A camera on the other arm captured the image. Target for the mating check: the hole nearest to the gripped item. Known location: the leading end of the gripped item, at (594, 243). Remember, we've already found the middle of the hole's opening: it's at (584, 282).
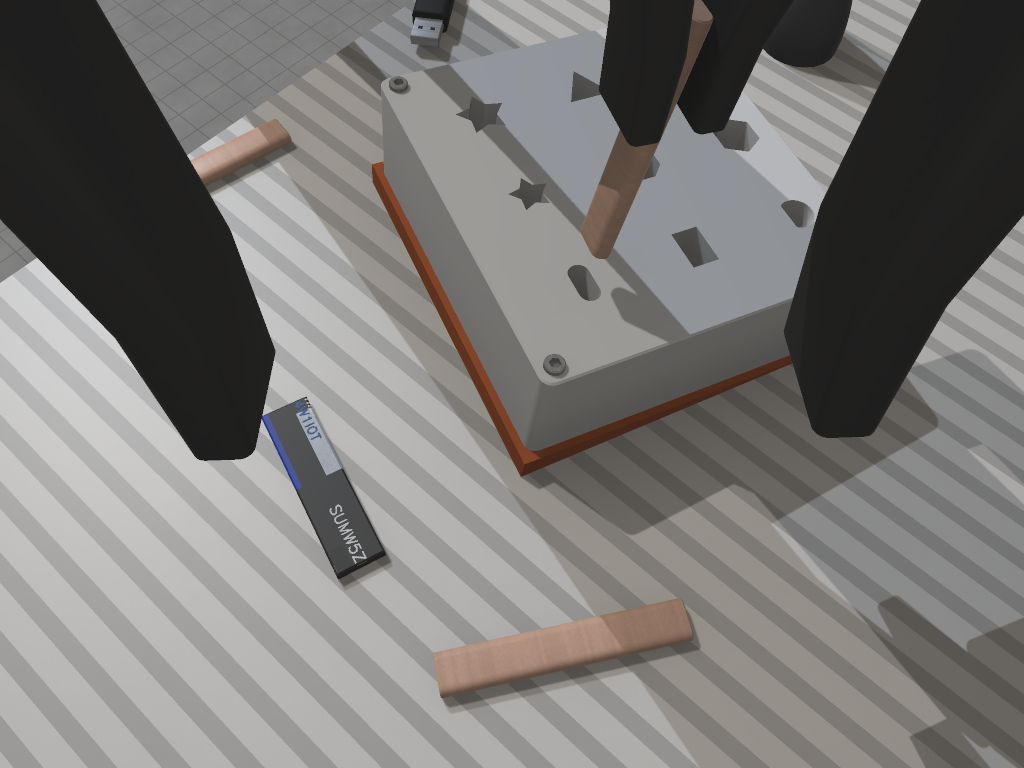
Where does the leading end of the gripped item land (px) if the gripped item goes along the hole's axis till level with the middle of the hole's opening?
(584, 280)
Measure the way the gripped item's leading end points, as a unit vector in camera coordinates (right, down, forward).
[-0.21, 0.56, 0.80]
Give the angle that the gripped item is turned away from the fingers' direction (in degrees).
8
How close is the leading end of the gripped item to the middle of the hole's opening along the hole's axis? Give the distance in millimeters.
17.2 mm
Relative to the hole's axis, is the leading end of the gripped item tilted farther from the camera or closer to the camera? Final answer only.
closer
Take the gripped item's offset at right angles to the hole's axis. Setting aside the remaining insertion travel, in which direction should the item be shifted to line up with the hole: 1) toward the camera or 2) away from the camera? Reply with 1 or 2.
1
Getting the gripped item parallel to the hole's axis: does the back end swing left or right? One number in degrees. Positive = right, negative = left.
-5
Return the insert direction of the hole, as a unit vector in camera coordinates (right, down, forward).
[-0.10, 0.51, 0.86]
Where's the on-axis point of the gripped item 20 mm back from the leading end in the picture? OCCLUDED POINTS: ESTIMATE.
(616, 191)
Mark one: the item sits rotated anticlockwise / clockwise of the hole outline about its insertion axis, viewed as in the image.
clockwise
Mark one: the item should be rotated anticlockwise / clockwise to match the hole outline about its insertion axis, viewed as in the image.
anticlockwise
